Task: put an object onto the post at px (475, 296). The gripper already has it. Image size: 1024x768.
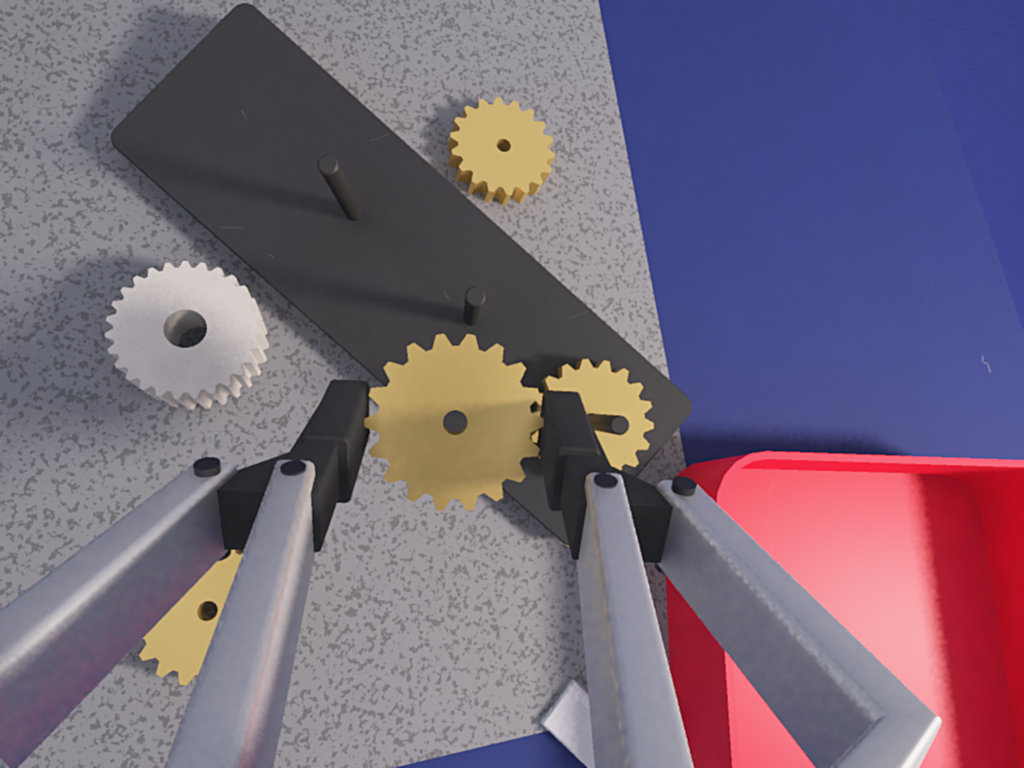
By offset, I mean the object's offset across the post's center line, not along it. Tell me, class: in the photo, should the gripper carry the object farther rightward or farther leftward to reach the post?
It should carry it farther rightward.
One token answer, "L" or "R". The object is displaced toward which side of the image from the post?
L
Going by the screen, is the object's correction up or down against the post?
The correction is up on the screen.
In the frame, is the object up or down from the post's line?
It's down from the line in the frame.
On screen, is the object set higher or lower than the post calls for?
lower
